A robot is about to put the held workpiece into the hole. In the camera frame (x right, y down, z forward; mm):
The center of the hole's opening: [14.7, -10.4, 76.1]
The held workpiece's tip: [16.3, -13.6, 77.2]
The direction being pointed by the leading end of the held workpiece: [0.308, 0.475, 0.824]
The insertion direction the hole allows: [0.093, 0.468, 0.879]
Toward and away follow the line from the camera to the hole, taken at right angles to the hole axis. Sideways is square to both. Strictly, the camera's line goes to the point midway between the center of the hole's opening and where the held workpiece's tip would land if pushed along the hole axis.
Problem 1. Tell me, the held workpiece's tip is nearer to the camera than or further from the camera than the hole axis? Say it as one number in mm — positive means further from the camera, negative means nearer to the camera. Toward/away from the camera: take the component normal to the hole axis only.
3.6

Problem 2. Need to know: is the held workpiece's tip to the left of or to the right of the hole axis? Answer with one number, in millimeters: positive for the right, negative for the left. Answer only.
0.9

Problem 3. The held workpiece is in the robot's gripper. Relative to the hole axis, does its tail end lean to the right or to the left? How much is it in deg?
13 degrees left
